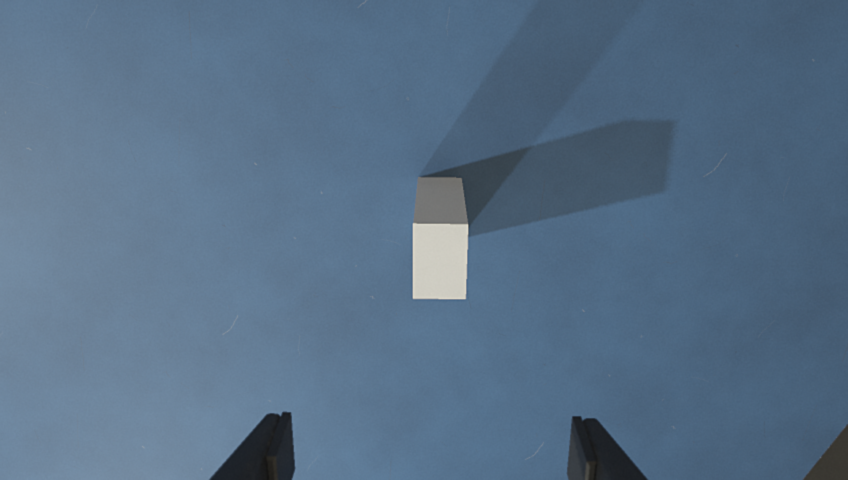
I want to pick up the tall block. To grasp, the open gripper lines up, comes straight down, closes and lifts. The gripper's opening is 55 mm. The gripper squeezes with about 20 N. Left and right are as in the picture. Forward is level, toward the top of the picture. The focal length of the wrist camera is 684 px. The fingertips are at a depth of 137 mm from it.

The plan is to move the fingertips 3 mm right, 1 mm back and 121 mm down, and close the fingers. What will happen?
It's held firmly, and lifts cleanly.

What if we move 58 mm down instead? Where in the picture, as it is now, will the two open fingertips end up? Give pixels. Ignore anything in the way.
(334, 313) and (530, 315)

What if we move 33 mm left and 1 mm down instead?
(135, 435) and (405, 439)

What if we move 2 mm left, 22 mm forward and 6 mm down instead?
(281, 329) and (558, 332)

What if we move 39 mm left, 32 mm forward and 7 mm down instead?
(91, 278) and (372, 281)
